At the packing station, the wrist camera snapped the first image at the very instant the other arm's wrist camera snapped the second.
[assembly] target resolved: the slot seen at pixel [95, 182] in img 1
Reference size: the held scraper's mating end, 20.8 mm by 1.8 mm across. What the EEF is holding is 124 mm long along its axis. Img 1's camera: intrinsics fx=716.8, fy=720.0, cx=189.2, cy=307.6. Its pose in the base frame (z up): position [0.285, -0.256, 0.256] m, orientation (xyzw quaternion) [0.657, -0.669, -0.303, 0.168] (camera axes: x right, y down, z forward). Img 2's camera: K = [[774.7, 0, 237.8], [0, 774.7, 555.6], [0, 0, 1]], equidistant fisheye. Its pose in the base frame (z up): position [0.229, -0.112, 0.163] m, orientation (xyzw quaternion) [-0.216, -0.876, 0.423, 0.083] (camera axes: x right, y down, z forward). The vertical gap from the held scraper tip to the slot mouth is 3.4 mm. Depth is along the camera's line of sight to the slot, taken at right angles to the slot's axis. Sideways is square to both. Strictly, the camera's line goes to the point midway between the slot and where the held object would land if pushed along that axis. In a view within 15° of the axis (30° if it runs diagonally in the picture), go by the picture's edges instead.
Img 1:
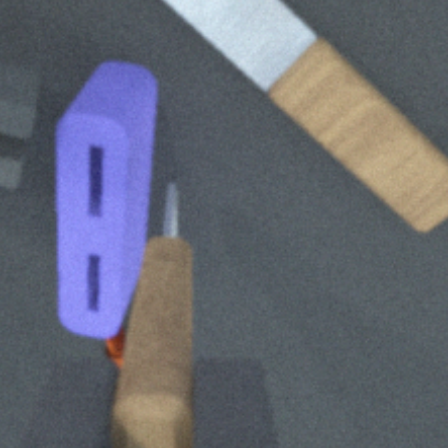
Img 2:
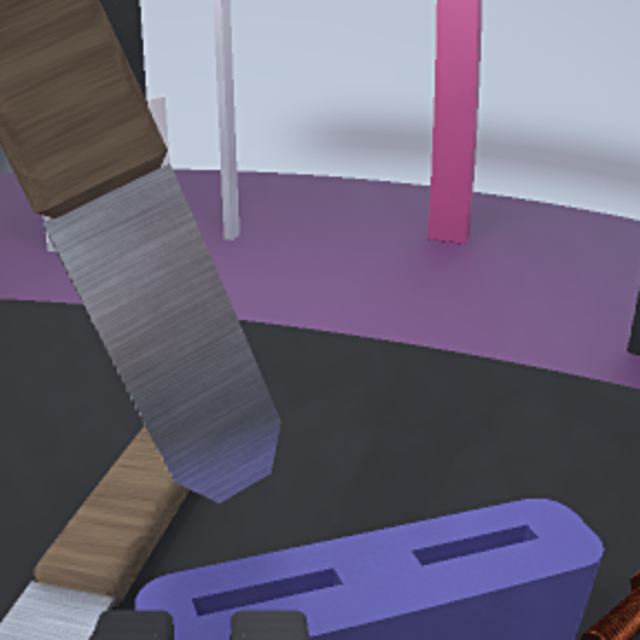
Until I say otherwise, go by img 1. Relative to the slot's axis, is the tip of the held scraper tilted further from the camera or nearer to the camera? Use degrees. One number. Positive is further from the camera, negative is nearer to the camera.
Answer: 20
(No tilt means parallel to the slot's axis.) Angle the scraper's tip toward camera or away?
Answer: toward
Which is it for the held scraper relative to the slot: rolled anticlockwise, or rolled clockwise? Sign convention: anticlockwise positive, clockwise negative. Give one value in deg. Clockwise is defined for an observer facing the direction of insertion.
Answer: 8
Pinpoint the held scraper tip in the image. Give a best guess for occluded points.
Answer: (173, 213)
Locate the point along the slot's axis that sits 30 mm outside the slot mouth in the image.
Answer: (63, 241)
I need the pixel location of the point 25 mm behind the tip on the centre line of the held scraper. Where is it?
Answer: (171, 240)
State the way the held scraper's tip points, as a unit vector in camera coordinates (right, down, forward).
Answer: [0.00, -0.38, 0.92]
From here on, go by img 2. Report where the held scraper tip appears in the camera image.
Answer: (244, 487)
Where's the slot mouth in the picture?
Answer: (268, 591)
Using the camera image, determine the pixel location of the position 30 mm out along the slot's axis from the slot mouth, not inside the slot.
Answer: (264, 418)
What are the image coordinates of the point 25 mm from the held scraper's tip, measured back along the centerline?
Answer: (186, 363)
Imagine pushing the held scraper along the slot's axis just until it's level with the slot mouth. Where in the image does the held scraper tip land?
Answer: (244, 503)
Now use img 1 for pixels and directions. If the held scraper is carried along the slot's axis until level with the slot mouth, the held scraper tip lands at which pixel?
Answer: (175, 207)
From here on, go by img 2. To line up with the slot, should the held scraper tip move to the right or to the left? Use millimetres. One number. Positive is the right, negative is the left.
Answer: 3
